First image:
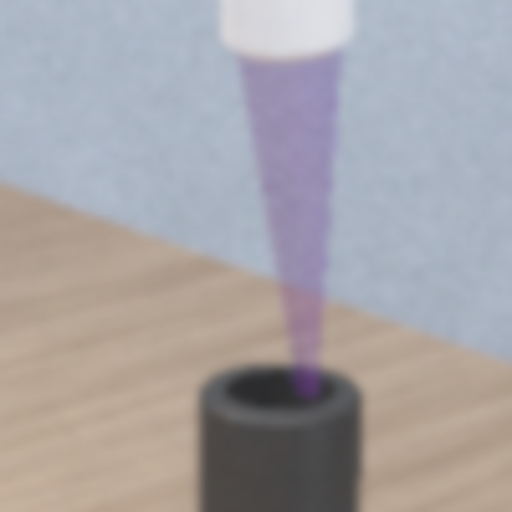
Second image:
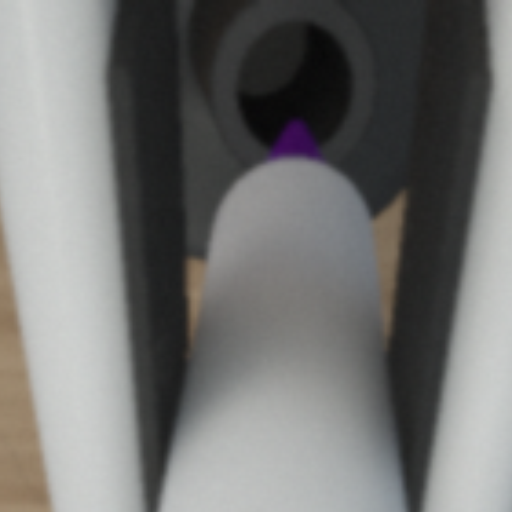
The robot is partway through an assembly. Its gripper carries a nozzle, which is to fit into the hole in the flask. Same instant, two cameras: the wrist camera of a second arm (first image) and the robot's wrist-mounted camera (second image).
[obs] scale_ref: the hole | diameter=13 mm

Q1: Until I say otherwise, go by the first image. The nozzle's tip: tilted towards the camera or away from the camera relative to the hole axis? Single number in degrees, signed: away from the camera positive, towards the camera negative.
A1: 7
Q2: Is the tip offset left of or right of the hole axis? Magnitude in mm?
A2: Right, 3.1 mm
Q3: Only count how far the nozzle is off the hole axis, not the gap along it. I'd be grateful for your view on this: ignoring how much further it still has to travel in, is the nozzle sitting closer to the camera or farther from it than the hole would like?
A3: closer
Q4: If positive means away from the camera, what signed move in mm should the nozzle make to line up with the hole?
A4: +2.7 mm
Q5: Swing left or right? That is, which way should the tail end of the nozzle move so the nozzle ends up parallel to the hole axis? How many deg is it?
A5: Right, 3 deg
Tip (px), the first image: [307, 391]
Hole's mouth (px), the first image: [280, 389]
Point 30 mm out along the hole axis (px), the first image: [281, 129]
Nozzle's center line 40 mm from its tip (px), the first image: [289, 51]
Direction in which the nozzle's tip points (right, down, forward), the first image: [0.05, 0.98, 0.18]
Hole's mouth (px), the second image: [294, 89]
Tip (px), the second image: [296, 132]
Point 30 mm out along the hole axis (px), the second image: [334, 143]
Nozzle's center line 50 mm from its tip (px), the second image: [291, 277]
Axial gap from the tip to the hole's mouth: 0.7 mm
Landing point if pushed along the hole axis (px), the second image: [295, 131]
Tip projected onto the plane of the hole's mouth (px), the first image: [307, 398]
